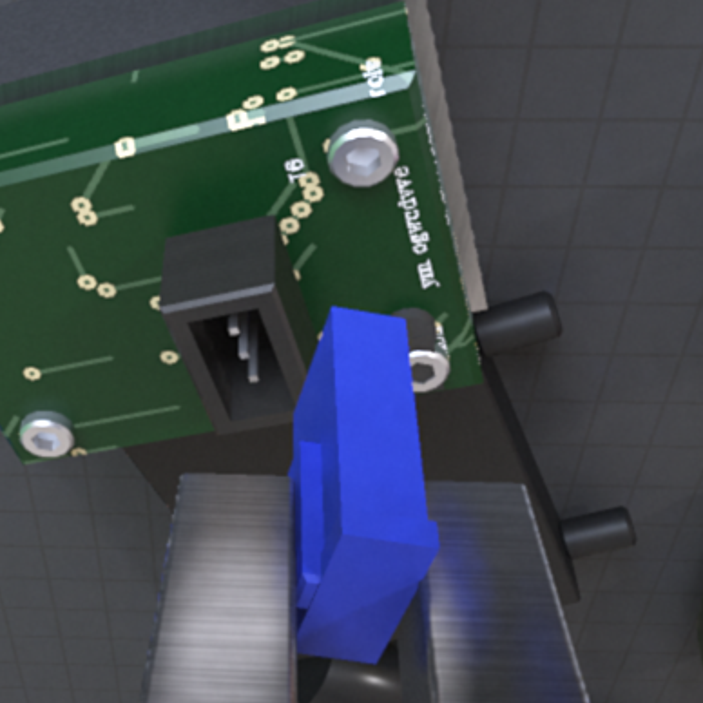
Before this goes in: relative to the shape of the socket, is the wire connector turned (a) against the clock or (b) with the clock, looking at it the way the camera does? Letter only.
b

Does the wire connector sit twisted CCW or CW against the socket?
It sits twisted 28° CW.

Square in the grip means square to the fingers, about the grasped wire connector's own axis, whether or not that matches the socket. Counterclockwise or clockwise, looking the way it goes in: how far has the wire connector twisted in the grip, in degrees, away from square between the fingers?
clockwise, 11 degrees

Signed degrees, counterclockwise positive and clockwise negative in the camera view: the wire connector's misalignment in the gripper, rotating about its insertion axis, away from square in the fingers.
-11°

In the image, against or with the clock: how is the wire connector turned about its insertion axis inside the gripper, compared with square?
with the clock

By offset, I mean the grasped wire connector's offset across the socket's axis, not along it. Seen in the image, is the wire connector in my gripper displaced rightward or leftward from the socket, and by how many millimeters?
Rightward, 8.3 mm

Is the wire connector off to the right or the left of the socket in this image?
The right

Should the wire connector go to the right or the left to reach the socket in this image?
The left

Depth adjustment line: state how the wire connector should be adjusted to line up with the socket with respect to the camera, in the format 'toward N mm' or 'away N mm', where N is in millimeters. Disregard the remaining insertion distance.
away 7.5 mm
